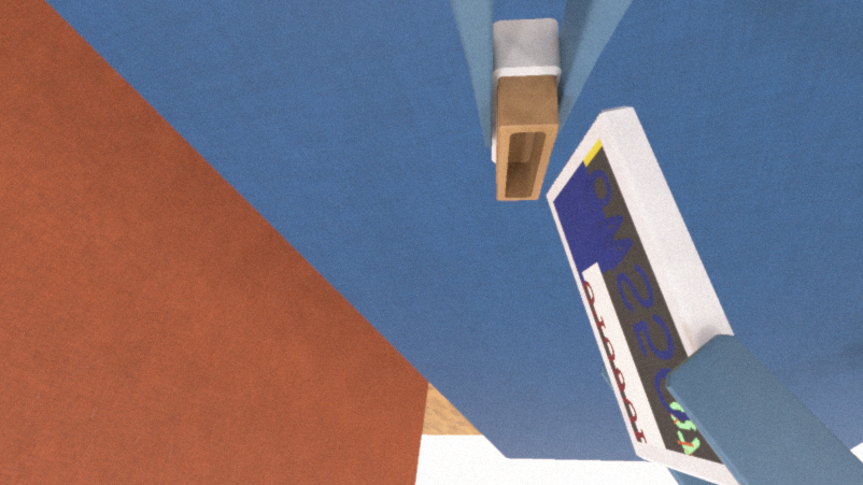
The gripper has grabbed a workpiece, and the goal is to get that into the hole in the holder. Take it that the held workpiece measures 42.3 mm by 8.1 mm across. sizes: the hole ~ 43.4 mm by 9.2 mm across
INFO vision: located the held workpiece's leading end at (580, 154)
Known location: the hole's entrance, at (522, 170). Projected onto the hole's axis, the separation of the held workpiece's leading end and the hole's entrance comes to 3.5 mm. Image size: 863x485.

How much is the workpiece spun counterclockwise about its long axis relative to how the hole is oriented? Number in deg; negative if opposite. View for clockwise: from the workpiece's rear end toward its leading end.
-9

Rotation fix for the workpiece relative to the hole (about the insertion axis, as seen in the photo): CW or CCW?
CCW

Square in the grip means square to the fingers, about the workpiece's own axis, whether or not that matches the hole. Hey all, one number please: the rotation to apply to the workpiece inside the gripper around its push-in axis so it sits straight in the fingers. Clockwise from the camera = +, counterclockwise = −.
-10°

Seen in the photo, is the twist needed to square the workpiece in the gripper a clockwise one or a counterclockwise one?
It's a counterclockwise twist.

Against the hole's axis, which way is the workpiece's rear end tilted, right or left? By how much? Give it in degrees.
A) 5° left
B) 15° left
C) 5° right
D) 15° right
D

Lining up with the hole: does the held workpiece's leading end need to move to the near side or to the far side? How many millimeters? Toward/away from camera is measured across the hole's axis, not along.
Far side, 13 mm

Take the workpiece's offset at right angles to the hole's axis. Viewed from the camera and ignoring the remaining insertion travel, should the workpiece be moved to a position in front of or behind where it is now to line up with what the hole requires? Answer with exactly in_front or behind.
behind

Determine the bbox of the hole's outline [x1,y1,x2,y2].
[504, 131, 547, 198]

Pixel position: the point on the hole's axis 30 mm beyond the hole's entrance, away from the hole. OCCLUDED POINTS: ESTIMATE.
(526, 268)

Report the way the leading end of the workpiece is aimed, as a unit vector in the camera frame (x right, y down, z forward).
[-0.26, -0.93, 0.28]

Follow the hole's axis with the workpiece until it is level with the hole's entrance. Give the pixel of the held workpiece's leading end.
(579, 142)
